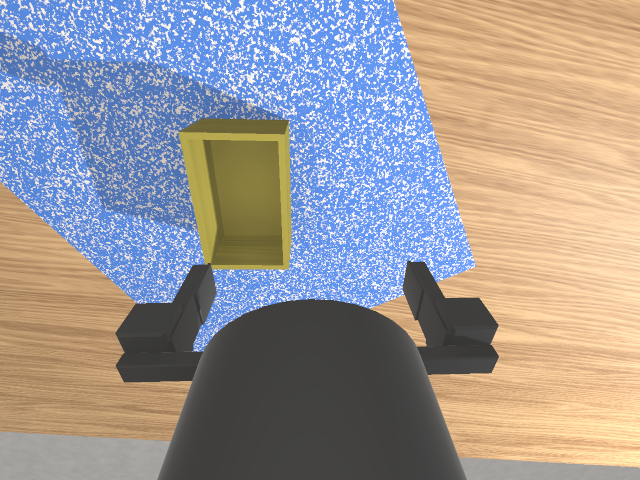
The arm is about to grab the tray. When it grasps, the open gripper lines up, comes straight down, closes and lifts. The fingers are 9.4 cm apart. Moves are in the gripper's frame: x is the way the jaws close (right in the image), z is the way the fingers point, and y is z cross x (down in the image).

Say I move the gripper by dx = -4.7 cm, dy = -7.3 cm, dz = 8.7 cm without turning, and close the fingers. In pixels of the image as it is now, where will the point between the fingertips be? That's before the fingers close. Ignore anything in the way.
[230, 93]

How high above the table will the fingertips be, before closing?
2.6 cm

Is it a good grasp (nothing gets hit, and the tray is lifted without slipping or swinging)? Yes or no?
No

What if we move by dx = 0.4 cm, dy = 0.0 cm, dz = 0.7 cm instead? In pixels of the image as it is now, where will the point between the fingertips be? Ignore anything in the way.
[317, 267]
